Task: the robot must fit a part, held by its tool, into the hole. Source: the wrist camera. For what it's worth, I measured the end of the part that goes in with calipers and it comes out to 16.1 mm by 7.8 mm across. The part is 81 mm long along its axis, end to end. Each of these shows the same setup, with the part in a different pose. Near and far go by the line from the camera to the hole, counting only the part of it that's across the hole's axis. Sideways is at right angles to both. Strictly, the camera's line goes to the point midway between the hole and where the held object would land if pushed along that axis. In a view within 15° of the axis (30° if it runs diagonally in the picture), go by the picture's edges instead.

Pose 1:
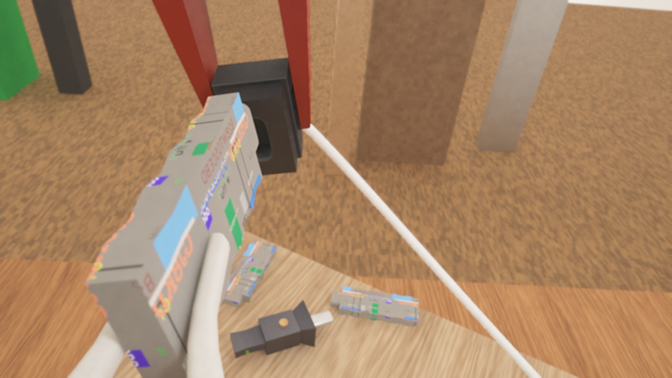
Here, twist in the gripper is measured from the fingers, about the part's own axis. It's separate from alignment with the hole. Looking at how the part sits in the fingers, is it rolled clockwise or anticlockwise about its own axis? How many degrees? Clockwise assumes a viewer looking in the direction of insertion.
8.9 degrees anticlockwise

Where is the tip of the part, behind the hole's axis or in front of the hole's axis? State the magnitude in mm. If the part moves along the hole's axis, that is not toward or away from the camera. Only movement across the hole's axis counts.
9.6 mm in front

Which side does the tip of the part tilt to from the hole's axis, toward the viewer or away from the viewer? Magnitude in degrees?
7.7 degrees away

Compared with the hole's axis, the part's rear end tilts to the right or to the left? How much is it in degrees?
5.5 degrees left

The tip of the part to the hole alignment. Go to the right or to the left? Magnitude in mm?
5.2 mm right
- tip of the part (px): (242, 126)

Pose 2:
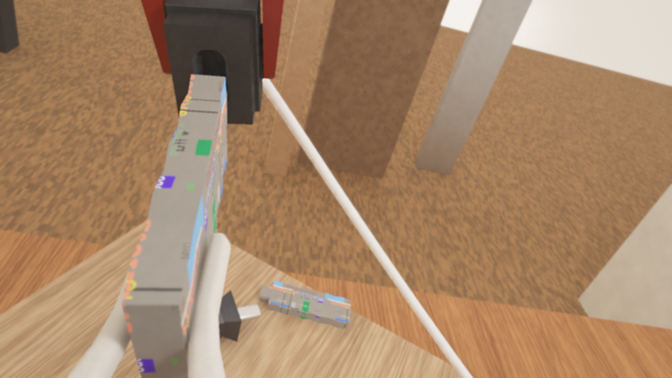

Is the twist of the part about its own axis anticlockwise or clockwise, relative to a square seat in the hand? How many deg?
7.3 degrees clockwise

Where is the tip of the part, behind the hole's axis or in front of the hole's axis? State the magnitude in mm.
8.2 mm behind

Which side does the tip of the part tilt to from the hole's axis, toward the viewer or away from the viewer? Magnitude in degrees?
1.4 degrees away

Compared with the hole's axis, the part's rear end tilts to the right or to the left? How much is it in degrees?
1.5 degrees right

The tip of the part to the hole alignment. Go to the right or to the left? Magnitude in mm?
2.7 mm left
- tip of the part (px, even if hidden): (213, 105)

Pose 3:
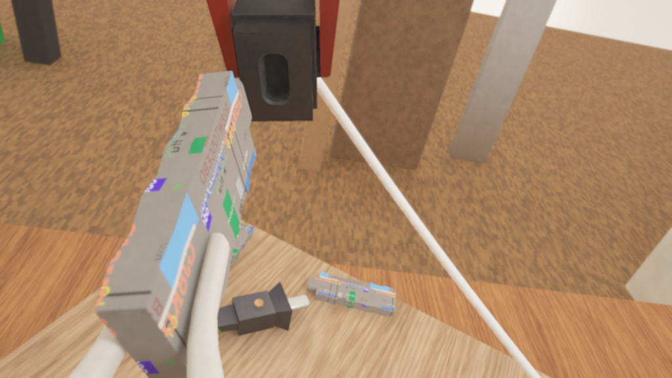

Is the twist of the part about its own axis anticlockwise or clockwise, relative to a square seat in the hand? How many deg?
7.1 degrees anticlockwise

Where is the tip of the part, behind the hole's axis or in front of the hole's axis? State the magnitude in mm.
5.0 mm behind

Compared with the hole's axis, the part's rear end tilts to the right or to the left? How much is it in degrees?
2.0 degrees left

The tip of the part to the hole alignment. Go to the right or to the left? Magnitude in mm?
10.7 mm right
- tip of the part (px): (235, 101)

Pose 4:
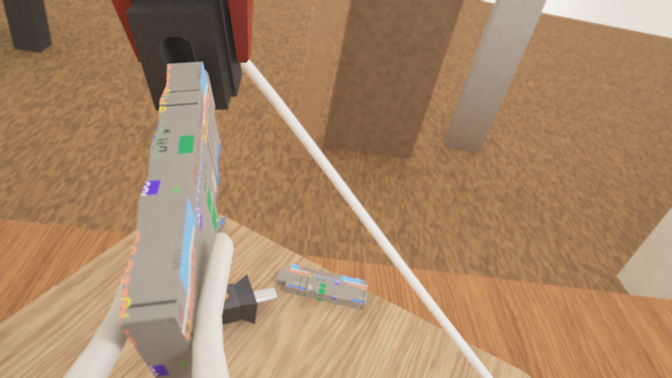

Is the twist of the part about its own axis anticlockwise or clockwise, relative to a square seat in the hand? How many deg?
0.2 degrees clockwise

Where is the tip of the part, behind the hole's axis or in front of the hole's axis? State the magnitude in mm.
2.3 mm behind

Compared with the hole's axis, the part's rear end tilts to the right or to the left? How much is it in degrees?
7.1 degrees right

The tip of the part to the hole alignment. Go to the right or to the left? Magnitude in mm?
7.0 mm left
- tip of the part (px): (198, 89)

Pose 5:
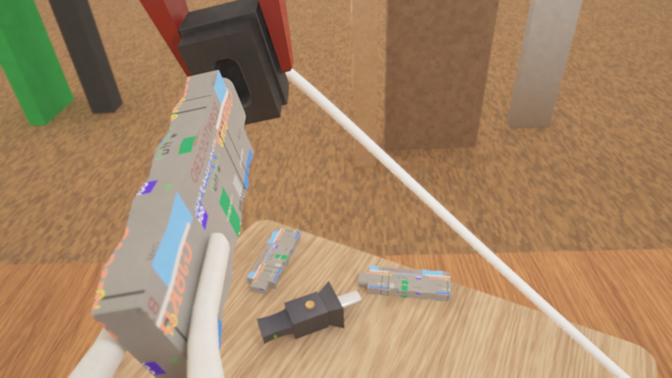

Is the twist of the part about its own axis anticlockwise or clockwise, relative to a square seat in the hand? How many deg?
12.9 degrees anticlockwise

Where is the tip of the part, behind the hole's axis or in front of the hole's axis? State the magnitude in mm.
0.0 mm

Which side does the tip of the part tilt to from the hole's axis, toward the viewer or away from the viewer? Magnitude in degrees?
0.1 degrees toward

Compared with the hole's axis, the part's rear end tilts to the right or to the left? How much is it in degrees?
0.1 degrees left

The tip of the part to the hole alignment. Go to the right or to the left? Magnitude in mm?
0.0 mm
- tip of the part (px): (227, 101)

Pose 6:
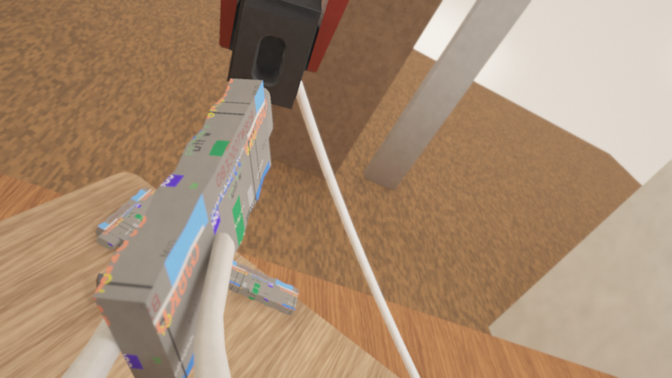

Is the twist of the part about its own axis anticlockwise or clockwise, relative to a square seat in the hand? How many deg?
0.2 degrees clockwise

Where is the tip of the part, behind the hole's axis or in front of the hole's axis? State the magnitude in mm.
6.8 mm behind

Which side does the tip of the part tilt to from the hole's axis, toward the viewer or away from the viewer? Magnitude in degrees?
0.7 degrees away

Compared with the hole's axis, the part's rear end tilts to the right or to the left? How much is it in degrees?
8.6 degrees left

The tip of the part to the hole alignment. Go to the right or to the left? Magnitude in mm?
0.5 mm right
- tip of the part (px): (259, 109)
